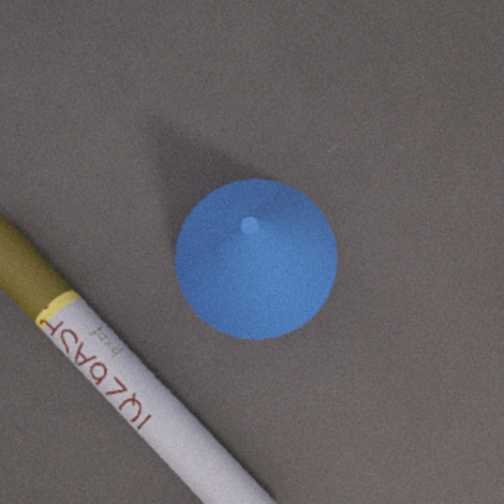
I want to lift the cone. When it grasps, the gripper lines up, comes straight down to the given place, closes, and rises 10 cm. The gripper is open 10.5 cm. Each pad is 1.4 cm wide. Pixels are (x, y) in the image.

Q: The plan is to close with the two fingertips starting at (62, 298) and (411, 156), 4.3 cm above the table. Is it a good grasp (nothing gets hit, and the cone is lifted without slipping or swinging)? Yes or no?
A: Yes
